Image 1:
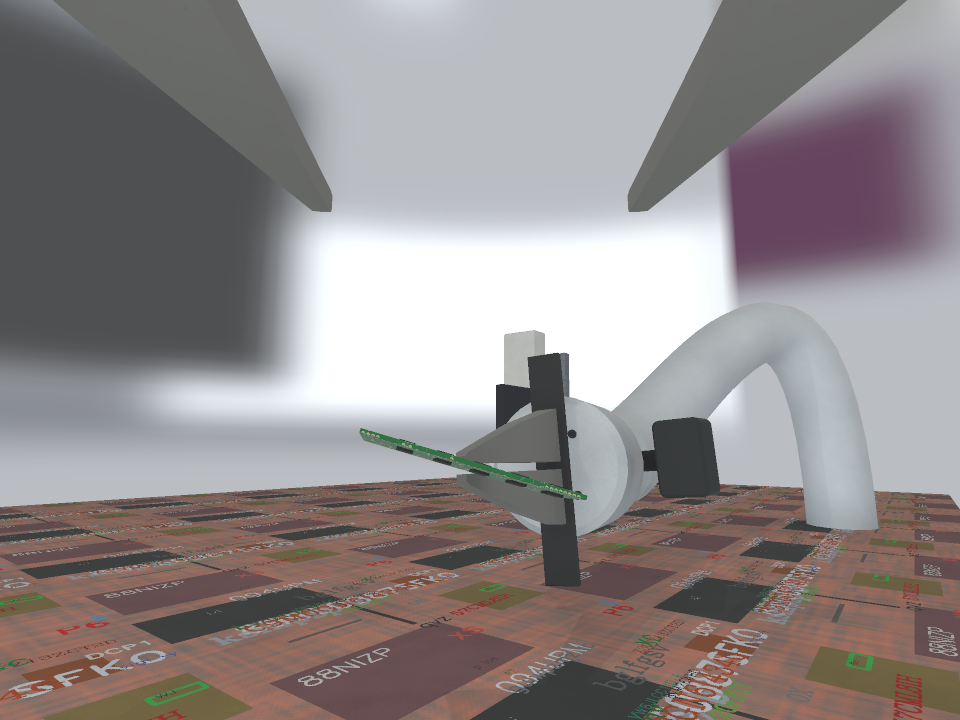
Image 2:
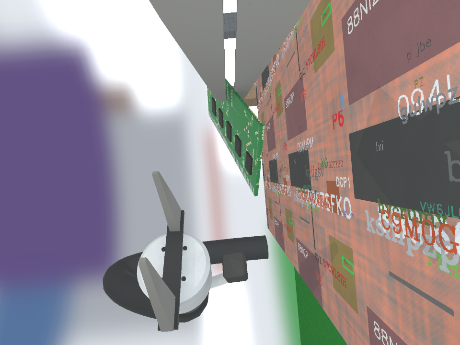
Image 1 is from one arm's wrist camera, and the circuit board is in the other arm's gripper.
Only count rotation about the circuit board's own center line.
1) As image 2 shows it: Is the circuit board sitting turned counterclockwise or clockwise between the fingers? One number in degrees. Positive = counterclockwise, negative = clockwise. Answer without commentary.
19
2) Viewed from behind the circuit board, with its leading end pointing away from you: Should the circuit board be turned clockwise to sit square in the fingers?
yes
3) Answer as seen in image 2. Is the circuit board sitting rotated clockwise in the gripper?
no
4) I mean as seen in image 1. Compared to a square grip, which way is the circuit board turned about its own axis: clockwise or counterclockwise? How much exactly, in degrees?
clockwise, 19 degrees
